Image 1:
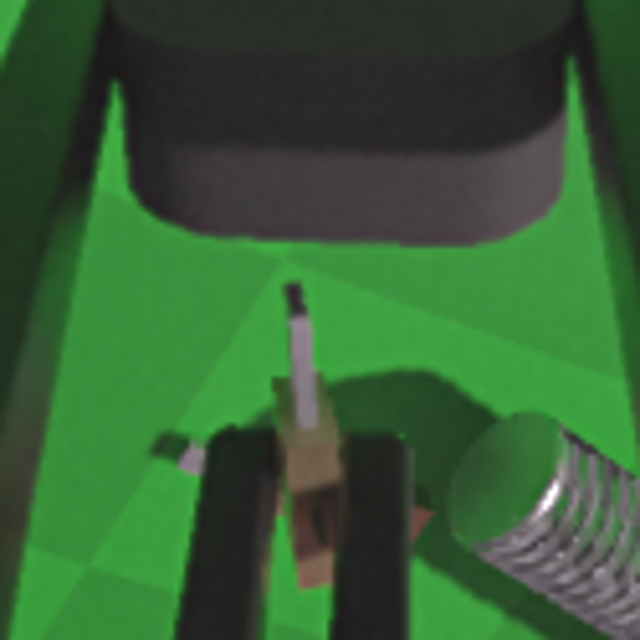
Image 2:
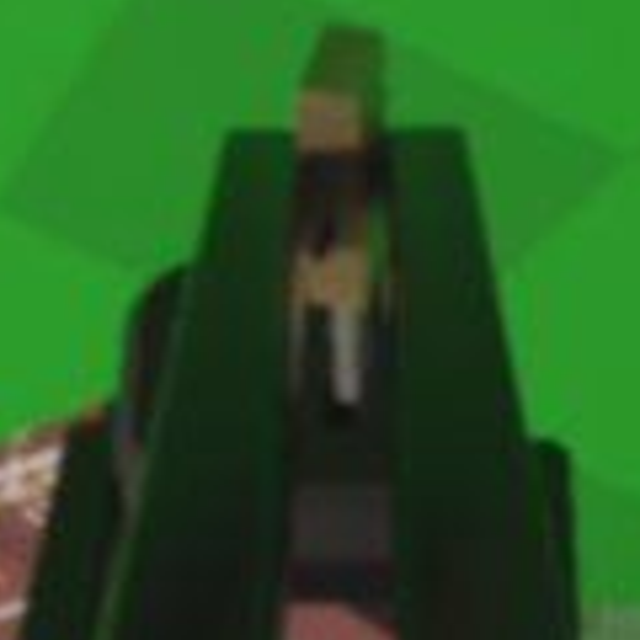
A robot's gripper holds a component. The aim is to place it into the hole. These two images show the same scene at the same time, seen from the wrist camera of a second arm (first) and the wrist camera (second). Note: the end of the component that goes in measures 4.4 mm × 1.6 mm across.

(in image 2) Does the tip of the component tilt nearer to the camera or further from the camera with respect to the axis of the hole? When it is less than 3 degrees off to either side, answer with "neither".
nearer

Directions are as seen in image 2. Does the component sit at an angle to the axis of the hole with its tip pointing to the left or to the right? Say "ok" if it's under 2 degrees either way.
ok

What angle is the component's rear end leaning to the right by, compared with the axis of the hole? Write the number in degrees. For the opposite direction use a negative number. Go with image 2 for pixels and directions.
0

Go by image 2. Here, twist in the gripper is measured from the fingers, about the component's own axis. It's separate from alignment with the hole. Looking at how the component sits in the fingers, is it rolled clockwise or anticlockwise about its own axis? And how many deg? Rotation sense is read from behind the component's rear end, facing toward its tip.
Can't tell exactly from this view: somewhere between 24 degrees clockwise and 6 degrees anticlockwise. I'd look again from closer, or from another side.

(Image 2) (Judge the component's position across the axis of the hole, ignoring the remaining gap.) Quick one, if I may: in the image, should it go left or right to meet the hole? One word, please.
left

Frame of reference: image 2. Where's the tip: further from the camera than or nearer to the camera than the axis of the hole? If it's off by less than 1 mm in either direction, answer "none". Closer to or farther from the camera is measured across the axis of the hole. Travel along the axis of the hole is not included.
nearer

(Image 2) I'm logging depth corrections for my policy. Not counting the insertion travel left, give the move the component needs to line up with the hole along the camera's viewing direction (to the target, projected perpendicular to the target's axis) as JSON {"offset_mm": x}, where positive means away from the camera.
{"offset_mm": 4}

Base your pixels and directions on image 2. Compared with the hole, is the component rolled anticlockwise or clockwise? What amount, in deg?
Can't tell exactly from this view: probably between 22 degrees clockwise and 8 degrees anticlockwise. A closer look or another angle would help.
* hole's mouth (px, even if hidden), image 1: (315, 179)
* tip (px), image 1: (295, 299)
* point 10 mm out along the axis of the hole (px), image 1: (319, 278)
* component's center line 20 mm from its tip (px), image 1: (307, 457)
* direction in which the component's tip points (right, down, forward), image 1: [-0.01, -0.83, -0.55]
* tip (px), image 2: (354, 381)
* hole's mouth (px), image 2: (338, 402)
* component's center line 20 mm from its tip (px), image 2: (346, 206)
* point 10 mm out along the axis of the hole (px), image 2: (335, 336)
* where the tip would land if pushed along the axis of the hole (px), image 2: (356, 441)
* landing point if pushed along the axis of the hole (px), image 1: (292, 208)

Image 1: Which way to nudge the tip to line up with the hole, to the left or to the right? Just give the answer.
right

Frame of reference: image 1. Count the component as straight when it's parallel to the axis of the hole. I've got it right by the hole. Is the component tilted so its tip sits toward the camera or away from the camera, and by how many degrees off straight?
Tip toward the camera, 7°

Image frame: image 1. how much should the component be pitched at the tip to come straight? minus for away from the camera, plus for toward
-7°
